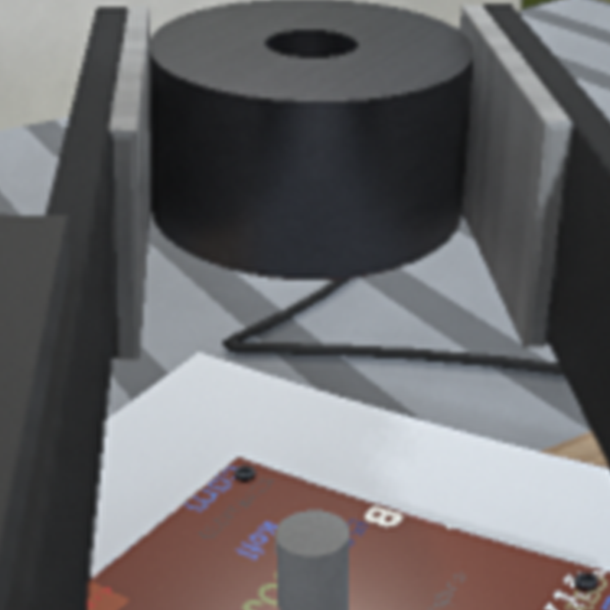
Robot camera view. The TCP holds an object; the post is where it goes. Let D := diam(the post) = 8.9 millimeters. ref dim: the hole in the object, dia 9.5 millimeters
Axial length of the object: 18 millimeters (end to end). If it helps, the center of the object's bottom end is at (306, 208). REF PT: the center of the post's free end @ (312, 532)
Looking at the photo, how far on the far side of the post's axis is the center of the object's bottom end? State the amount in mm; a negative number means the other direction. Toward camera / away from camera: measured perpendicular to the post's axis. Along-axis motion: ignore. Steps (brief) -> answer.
Bottom at (306, 208), post at (312, 532)
Gap along the axis ≈ 45.7 mm
Pushed straight on, it lands at (312, 537)
Its miss has a component of 4.7 px nearer to the camera
Scale that way ≈ 5.12 px/mm
Offset = 4.7 / 5.12 = 0.9 mm
Answer: -0.9
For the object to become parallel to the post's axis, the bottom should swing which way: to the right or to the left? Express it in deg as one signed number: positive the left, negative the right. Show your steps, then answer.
Bottom at (306, 208)
10 mm back along its center line: (309, 121)
If it were straight, that would be at (303, 121)
The difference has a component of 5.3 px to the right
At about 9.75 px/mm, that's 5.3 / 9.75 = 0.5 mm
Its tail end leans asin(0.5 / 10) = 3° that way, so its bottom points to the left
Answer: -3
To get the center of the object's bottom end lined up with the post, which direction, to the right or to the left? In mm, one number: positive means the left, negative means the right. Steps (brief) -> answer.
Bottom at (306, 208), post at (312, 532)
Gap along the axis ≈ 45.7 mm
Pushed straight on, it lands at (312, 537)
Its miss has a component of 0.2 px to the right
Scale that way ≈ 8.33 px/mm
Offset = 0.2 / 8.33 = 0.0 mm
Answer: 0.0
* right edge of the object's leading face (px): (460, 208)
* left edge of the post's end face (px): (275, 533)
